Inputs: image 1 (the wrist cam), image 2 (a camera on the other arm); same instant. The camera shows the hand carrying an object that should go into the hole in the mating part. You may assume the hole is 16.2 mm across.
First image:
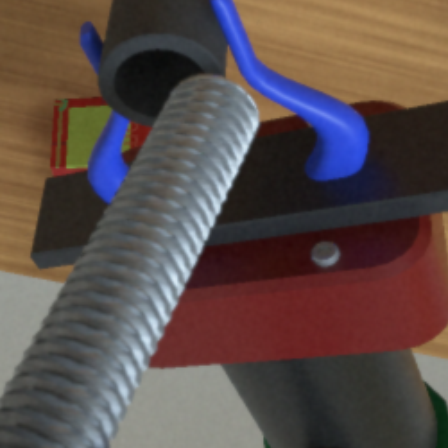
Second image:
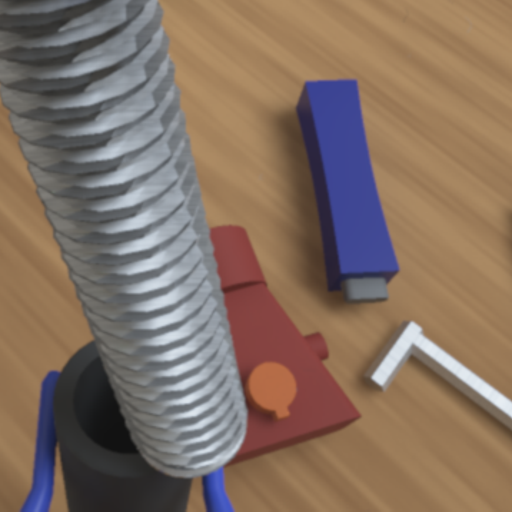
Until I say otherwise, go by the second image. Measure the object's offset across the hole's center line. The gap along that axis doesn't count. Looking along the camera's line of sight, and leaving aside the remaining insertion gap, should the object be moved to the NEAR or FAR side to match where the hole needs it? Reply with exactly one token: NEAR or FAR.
FAR

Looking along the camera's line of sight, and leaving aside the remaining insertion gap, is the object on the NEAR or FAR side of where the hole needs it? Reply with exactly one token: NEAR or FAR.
NEAR

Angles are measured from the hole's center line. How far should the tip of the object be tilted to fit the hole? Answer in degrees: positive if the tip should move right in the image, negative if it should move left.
-14°

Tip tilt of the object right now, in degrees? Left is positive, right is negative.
-14°

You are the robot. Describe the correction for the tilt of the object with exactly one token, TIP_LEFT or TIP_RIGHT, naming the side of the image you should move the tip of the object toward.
TIP_LEFT

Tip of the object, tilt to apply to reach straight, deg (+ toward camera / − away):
-7°

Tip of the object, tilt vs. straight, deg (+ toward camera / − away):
7°

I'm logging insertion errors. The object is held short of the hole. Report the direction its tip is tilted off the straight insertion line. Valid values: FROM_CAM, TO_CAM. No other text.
TO_CAM

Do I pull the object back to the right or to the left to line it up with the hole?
left

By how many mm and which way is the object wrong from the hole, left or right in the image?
8.8 mm right
